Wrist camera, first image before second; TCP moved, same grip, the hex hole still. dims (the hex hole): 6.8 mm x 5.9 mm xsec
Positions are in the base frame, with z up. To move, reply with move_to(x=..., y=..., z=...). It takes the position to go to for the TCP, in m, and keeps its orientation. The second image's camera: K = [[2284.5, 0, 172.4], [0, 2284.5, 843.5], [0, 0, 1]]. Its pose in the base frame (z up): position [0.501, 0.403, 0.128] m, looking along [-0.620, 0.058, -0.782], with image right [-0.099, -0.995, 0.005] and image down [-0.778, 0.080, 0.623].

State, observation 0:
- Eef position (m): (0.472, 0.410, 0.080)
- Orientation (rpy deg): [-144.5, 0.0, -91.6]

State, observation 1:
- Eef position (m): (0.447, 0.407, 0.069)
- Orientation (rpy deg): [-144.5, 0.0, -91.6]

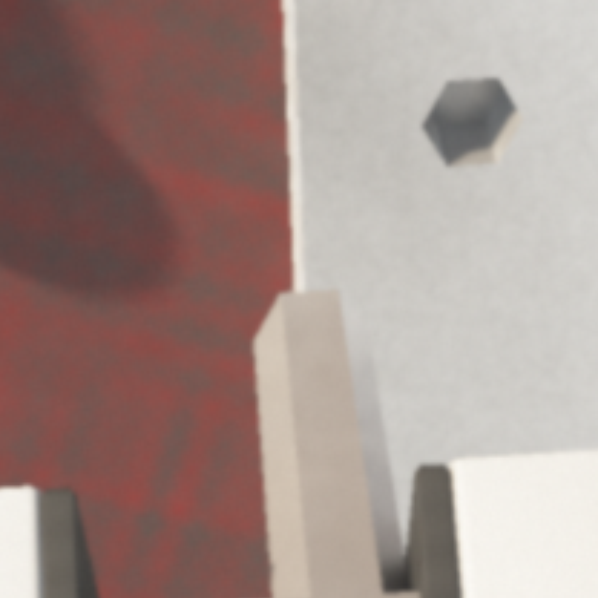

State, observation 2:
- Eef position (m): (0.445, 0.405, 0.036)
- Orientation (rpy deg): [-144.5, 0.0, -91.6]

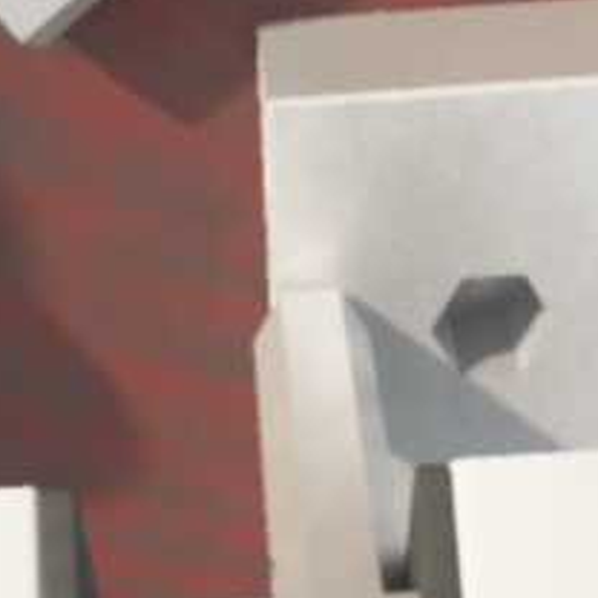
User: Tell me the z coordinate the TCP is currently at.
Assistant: 0.036
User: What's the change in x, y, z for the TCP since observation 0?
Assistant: (-0.027, -0.005, -0.044)
